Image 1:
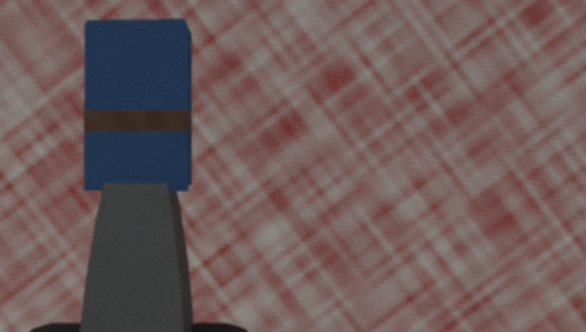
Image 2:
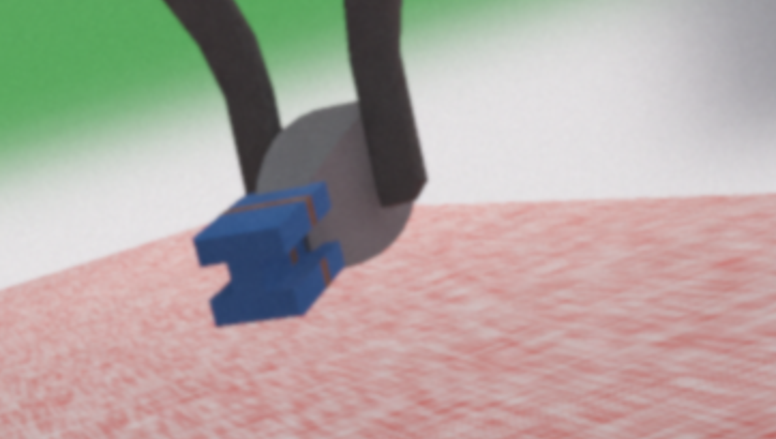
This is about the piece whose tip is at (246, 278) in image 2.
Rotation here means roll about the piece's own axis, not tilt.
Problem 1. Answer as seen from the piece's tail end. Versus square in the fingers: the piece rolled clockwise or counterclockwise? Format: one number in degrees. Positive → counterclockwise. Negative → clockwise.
5
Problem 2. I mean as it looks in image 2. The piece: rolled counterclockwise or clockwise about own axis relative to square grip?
Clockwise
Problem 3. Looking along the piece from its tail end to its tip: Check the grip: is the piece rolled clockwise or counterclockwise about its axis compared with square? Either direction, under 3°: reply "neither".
Counterclockwise
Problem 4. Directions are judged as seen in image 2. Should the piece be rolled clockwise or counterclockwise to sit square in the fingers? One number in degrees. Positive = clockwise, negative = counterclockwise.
-5
